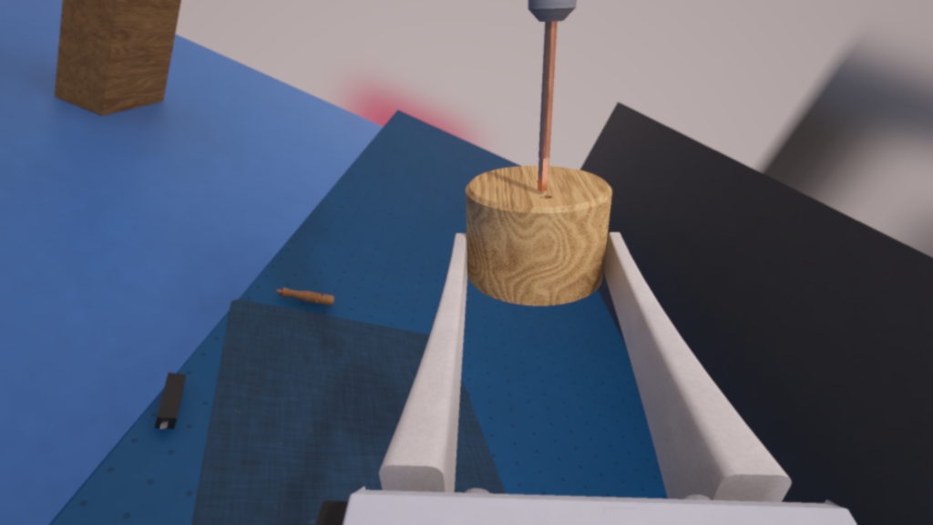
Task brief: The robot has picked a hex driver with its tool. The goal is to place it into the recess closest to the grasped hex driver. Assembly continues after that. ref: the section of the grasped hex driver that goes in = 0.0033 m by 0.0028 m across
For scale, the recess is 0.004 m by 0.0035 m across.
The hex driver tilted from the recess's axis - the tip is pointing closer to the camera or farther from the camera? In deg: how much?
Farther, 1°
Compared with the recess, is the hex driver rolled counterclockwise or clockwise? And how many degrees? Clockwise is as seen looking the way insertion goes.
Unclear from this view: probably between 48° clockwise and 5° clockwise. I'd look again from closer, or from another side.
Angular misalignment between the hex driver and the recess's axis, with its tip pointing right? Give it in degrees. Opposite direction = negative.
0
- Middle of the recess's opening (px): [545, 196]
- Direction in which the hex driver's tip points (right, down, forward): [0.03, 0.88, 0.47]
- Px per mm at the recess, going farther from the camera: 1.1
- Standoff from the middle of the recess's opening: 1.3 mm
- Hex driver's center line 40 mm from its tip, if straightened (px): [549, 45]
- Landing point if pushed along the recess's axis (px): [542, 193]
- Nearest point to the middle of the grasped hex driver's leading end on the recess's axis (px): [545, 192]
